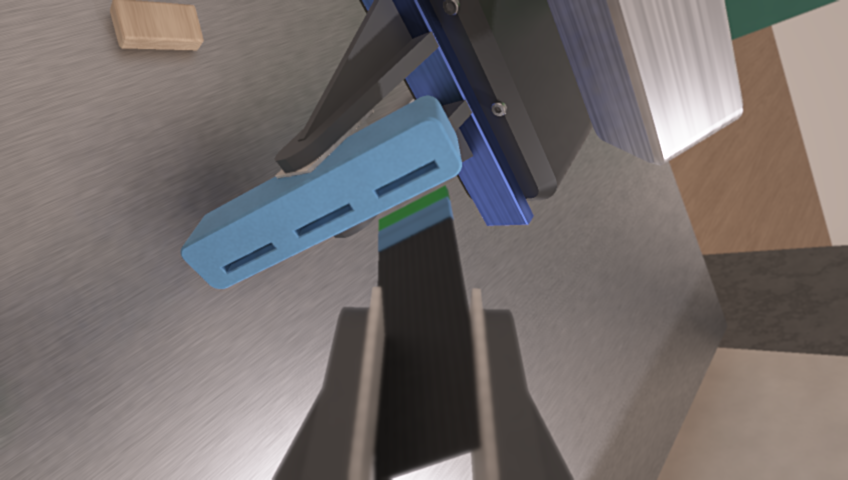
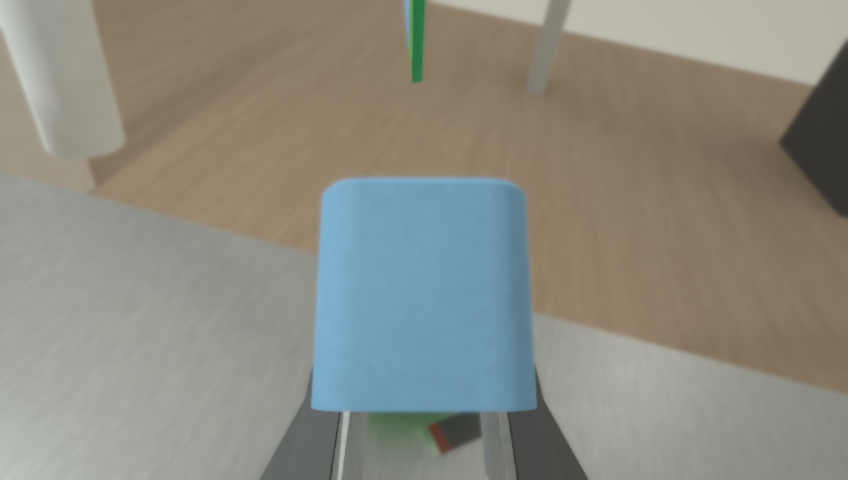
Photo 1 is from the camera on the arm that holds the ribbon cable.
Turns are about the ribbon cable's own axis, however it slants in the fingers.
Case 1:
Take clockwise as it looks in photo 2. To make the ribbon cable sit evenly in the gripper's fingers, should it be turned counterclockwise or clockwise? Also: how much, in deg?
counterclockwise, 30°
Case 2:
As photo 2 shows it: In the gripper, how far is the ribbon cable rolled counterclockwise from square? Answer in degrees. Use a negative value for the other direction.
-30
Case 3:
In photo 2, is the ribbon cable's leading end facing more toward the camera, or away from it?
toward
